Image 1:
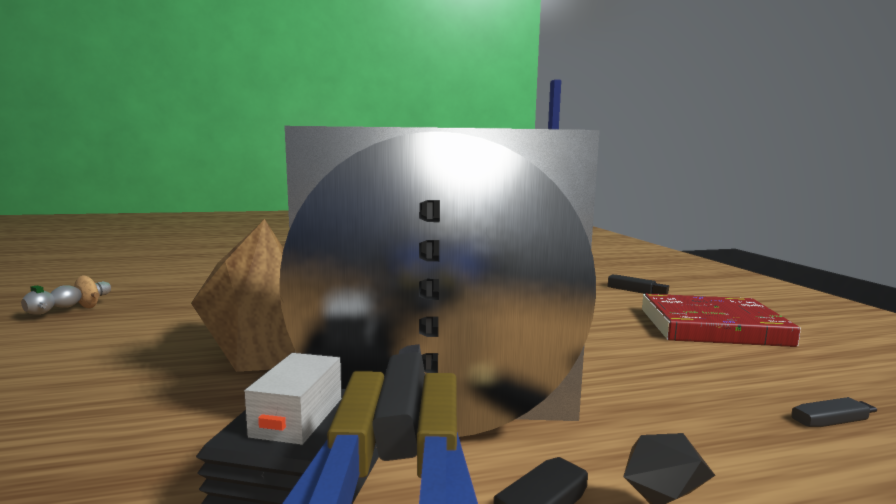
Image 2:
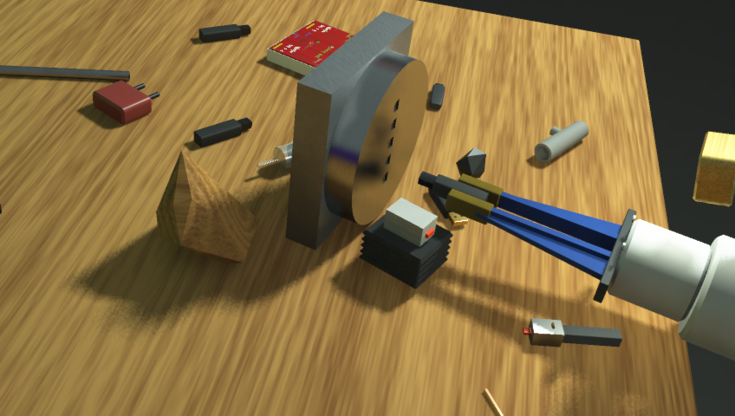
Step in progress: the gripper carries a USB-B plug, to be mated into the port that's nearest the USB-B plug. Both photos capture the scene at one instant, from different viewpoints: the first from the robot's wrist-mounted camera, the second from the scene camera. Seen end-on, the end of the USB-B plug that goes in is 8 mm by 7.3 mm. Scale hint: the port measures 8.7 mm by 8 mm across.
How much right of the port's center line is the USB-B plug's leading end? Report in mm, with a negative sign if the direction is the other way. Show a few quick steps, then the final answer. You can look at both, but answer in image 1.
Tip at [411, 355], port at [428, 326]
Gap along the axis ≈ 27.9 mm
Pushed straight in, it lands at [418, 328]
Its miss has a component of 9.9 px left
Scale that way ≈ 2.47 px/mm
Offset = 9.9 / 2.47 = 4.0 mm
Final answer: -4.0

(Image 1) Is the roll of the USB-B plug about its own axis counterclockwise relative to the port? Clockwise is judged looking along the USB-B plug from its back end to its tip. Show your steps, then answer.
Across its tip, its midline runs from [400, 357] to [421, 354]
Matched to the port, that would run from [400, 355] to [421, 355]
So it's rolled about 9° counterclockwise
Final answer: Yes

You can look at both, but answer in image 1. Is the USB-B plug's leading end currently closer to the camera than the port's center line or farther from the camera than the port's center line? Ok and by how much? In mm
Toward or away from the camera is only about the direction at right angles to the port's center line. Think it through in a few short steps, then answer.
Image 1: tip at [411, 355], port at [428, 326]
Image 2: tip at [419, 177], port at [387, 161]
Let g be the gap along the axis, d the offset away from image 1's camera, and s the offset to the right in image 1
s ≈ -4.0 mm
In image 1 it looks 11.1 mm out along the axis: 0.34 g + 0.94 d + 0.03 s = 11.1
In image 2 it looks 26.0 mm out along the axis: 0.96 g + 0.12 d + 0.26 s = 26.0
Solving: g = 27.9 mm, d = 1.8 mm
Final answer: Farther, 1.8 mm

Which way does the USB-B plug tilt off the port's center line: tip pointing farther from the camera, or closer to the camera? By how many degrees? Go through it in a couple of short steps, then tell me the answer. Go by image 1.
If it were straight, the USB-B plug would be seen about 23° from end-on
It's seen about 25° from end-on
Its back end leans 25 - 23 = 2° farther from the camera, so its tip points closer to the camera
Final answer: Closer, 2°

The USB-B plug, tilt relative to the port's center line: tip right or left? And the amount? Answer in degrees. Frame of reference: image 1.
Left, 1°

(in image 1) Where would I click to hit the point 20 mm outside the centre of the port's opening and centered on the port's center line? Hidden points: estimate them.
[425, 345]

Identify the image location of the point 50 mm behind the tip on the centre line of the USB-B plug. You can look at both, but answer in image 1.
[395, 436]

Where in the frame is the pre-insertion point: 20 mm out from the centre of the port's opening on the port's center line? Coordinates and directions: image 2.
[412, 170]

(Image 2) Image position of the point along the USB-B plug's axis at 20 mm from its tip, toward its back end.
[445, 187]

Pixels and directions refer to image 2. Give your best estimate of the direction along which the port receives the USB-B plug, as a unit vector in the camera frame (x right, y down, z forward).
[-0.89, -0.35, 0.29]

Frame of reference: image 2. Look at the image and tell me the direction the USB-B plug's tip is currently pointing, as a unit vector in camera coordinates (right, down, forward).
[-0.90, -0.36, 0.26]

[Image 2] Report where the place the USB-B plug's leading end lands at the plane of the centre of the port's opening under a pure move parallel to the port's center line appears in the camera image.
[385, 164]
